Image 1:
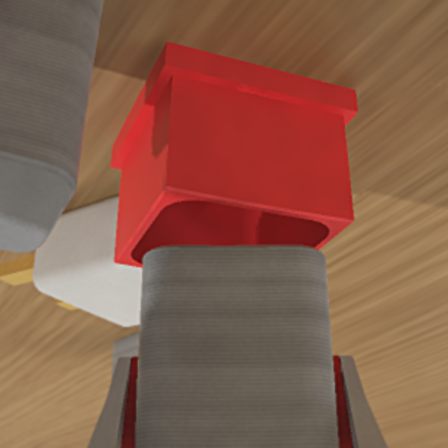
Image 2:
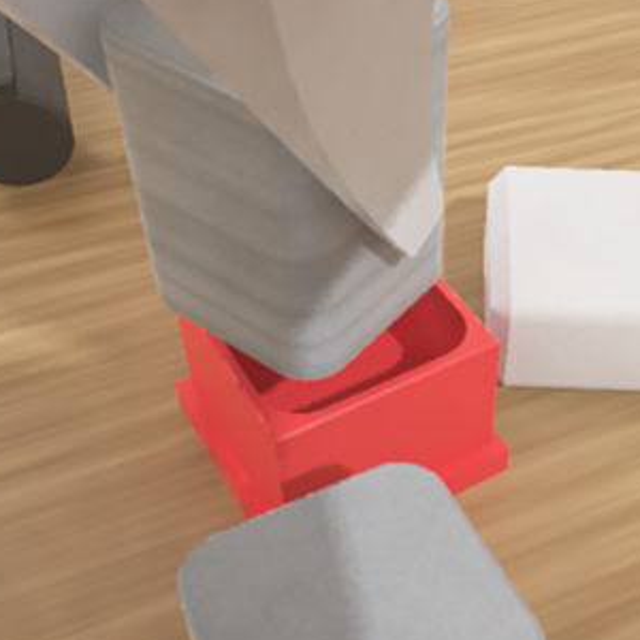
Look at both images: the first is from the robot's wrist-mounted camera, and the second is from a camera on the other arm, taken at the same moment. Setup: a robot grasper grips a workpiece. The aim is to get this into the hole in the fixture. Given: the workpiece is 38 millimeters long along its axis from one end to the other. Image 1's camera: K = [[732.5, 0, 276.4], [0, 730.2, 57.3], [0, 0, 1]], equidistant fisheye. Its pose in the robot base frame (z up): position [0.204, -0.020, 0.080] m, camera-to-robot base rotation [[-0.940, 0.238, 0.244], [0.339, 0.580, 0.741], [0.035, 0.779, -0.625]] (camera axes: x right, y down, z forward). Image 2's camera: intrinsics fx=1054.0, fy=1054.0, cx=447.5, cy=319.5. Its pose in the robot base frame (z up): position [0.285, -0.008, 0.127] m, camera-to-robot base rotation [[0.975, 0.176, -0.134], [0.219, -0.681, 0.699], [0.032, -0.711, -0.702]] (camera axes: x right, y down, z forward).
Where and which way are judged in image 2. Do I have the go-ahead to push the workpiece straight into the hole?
No. Twist the workpiece 22 deg clockwise, as seen from its back end. Move the workpiece 3.6 mm right and 1.9 mm farther from the camera. Then guide it straight in.
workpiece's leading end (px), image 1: (234, 277)
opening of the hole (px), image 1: (226, 246)
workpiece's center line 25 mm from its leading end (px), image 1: (236, 423)
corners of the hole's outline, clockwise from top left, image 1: (172, 194), (342, 224), (268, 284), (123, 262)
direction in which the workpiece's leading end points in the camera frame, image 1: [-0.03, -0.78, 0.63]
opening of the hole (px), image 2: (331, 310)
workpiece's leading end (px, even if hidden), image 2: (302, 280)
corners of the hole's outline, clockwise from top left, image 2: (185, 284), (373, 215), (484, 338), (281, 427)
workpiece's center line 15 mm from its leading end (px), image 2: (293, 187)
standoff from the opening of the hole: 7.7 mm
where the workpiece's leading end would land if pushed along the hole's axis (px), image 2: (305, 322)
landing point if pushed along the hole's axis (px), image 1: (234, 237)
